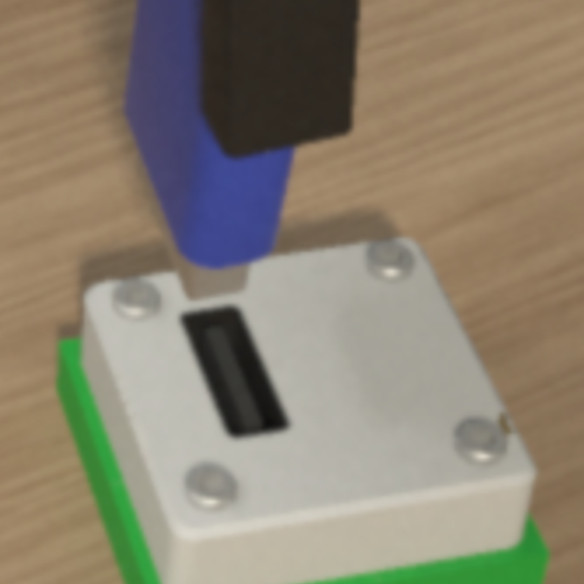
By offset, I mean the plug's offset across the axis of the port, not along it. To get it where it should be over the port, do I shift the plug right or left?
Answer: right
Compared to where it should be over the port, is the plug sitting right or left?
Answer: left
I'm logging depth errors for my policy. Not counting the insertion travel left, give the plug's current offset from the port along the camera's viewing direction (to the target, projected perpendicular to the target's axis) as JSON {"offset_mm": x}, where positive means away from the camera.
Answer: {"offset_mm": -4.7}
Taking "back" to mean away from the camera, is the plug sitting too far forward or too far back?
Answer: too far forward
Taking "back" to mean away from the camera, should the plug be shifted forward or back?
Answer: back
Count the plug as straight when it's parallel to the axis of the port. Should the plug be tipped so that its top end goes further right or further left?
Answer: left
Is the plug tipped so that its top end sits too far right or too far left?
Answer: right
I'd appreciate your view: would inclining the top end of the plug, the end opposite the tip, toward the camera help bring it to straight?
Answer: No
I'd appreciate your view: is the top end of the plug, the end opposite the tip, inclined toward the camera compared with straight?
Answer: Yes
